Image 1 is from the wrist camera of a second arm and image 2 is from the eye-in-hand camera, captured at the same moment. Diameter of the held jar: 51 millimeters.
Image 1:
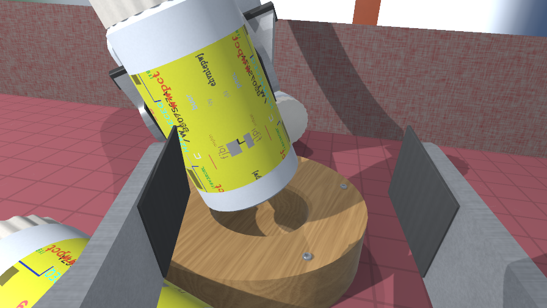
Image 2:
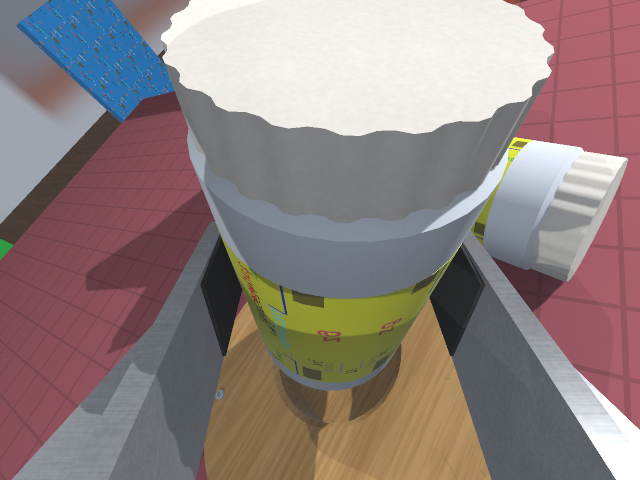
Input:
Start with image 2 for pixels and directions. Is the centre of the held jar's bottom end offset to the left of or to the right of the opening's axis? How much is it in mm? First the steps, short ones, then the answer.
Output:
Leading end at (330, 317), opening at (332, 349)
Gap along the axis ≈ 18.6 mm
Pushed straight in, it lands at (347, 333)
Its miss has a component of 15.8 px to the right
Scale that way ≈ 2.28 px/mm
Offset = 15.8 / 2.28 = 6.9 mm
So: Right, 6.9 mm
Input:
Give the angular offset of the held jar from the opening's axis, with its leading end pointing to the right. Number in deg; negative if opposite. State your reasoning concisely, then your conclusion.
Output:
Leading end at (330, 317)
50 mm back along its center line: (336, 238)
If it were straight, that would be at (255, 248)
The difference has a component of 74.8 px to the right
At about 3.59 px/mm, that's 74.8 / 3.59 = 20.8 mm
Its rear end leans asin(20.8 / 50) = 25° that way, so its leading end points to the left
So: -25
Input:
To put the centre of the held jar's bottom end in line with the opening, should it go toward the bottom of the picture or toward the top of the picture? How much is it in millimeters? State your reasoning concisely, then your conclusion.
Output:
Leading end at (330, 317), opening at (332, 349)
Gap along the axis ≈ 18.6 mm
Pushed straight in, it lands at (347, 333)
Its miss has a component of 13.4 px toward the top of the picture
Scale that way ≈ 2.42 px/mm
Offset = 13.4 / 2.42 = 5.5 mm
So: Down, 5.5 mm
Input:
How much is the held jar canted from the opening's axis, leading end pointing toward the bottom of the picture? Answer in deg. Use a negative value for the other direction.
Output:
0
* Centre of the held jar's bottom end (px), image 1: (251, 179)
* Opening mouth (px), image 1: (261, 203)
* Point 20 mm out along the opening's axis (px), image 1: (263, 171)
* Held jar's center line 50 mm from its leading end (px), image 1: (207, 89)
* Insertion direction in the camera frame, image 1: [-0.06, 0.91, 0.40]
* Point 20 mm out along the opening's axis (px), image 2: (311, 333)
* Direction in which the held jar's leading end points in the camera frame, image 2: [0.00, 0.60, 0.80]
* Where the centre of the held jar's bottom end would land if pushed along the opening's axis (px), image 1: (250, 210)
